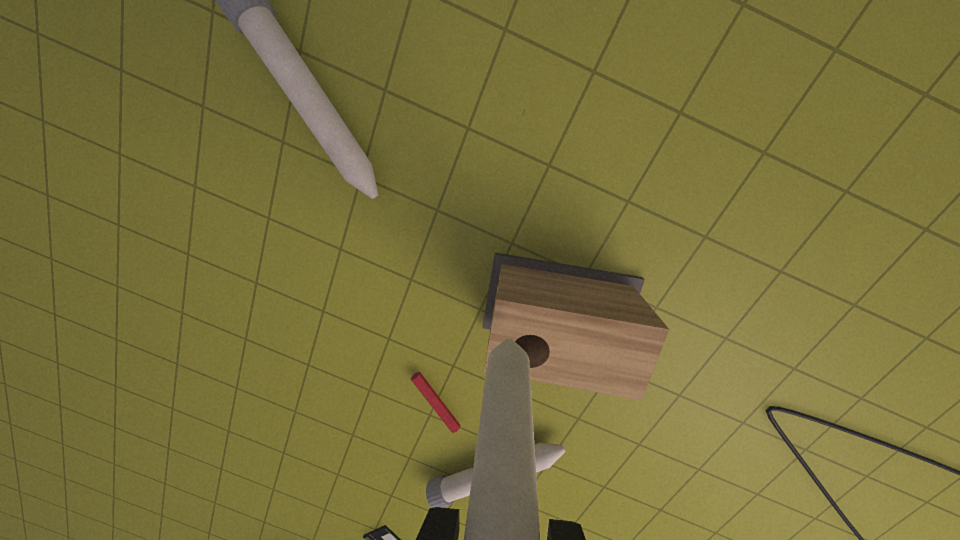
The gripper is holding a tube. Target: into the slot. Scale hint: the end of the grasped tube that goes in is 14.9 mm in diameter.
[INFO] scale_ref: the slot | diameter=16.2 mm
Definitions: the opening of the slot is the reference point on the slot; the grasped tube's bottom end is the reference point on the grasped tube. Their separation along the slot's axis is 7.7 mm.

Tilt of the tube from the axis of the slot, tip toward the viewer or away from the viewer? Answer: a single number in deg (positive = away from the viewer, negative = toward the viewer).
0
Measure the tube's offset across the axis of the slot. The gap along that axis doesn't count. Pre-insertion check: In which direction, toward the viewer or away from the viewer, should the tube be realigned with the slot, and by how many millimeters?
Away from the viewer, 9 mm
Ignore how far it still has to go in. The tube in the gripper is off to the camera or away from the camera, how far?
To the camera, 9 mm.
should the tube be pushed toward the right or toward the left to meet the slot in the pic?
toward the right
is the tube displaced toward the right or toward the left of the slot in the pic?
toward the left
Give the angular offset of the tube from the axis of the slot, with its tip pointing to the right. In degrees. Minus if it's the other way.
0
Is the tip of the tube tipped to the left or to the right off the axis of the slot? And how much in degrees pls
0 degrees
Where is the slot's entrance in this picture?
(530, 351)
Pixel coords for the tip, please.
(509, 342)
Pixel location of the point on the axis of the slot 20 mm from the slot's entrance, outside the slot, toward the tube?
(532, 381)
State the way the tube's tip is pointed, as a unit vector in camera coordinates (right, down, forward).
[0.10, -0.35, 0.93]
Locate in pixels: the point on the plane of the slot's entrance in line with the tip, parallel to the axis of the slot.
(509, 332)
